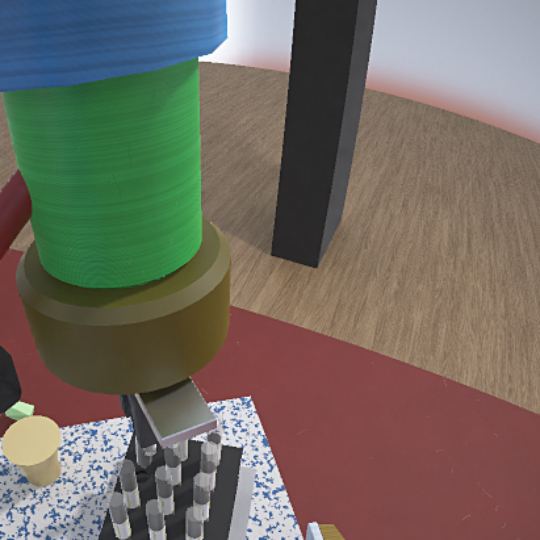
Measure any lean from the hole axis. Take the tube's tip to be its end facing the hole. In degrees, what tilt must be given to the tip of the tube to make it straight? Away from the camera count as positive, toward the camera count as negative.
-5°
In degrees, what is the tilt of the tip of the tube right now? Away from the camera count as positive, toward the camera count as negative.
+5°
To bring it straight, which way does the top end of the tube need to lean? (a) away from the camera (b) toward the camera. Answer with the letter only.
a
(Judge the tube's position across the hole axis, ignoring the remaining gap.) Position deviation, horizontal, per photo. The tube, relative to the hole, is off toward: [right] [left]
Right
